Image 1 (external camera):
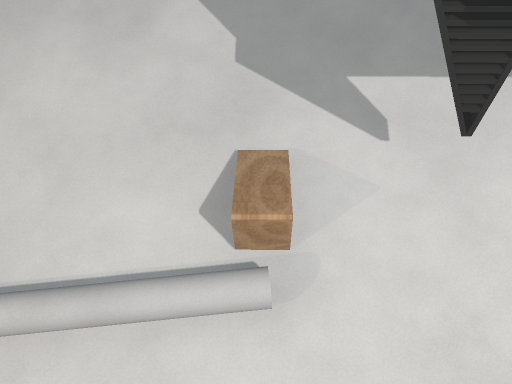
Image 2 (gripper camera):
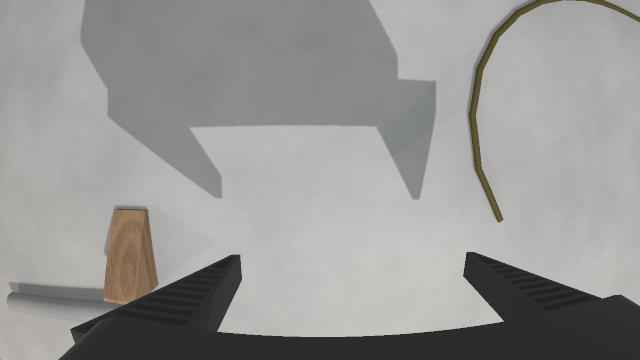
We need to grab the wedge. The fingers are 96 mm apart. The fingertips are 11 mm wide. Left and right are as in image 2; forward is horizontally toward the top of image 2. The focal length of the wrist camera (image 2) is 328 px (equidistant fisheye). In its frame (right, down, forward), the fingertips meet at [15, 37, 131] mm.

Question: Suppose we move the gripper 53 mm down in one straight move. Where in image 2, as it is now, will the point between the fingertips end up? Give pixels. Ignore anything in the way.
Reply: [346, 231]

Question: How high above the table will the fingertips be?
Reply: -11 mm

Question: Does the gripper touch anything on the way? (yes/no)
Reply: yes

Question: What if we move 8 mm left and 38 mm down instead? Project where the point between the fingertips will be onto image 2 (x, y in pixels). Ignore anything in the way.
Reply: [334, 240]

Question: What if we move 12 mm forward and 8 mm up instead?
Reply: [360, 249]

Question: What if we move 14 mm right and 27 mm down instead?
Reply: [379, 246]

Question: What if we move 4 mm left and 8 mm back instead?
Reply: [347, 287]

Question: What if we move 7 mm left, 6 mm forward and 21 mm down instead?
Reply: [338, 239]

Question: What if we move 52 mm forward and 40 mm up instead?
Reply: [379, 145]
